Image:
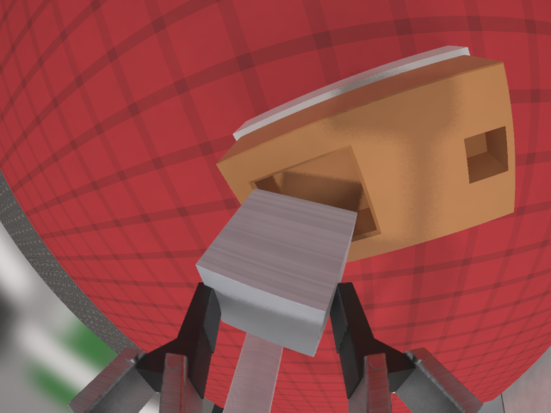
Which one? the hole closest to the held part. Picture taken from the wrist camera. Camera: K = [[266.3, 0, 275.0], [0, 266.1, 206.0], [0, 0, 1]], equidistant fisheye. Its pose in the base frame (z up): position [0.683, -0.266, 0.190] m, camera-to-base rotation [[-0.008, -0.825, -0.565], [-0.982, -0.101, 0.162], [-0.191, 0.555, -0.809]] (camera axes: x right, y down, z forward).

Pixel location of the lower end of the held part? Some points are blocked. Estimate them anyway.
(302, 236)
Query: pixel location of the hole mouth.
(318, 209)
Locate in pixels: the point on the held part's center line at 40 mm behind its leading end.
(269, 303)
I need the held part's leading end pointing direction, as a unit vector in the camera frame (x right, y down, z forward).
[0.40, -0.61, 0.68]
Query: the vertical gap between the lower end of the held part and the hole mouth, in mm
15.6 mm
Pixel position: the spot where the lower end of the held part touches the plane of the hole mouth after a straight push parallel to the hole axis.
(305, 217)
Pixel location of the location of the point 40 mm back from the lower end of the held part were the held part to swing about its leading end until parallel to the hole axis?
(290, 302)
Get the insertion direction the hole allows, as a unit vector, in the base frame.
[0.00, 0.00, -1.00]
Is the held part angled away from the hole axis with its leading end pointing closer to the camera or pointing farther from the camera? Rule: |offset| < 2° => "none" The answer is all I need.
Closer
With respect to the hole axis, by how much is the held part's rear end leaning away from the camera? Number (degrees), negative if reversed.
7.4
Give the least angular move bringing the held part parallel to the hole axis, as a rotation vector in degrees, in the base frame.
[13, 7, 0]
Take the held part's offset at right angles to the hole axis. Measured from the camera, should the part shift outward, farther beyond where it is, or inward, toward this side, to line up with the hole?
Inward
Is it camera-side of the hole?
No.
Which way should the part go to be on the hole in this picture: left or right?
right
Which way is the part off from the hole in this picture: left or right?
left
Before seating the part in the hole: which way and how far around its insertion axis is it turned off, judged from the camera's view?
clockwise 26.6°
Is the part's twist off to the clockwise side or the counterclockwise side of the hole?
clockwise
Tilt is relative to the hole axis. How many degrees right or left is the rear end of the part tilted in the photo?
12.4° left.
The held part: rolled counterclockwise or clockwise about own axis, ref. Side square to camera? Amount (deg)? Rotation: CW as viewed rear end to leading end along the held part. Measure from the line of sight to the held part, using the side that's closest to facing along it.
Counterclockwise, 15.7°
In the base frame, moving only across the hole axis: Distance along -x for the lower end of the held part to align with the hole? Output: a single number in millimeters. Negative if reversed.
-6.7
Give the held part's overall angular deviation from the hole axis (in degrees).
14.4°
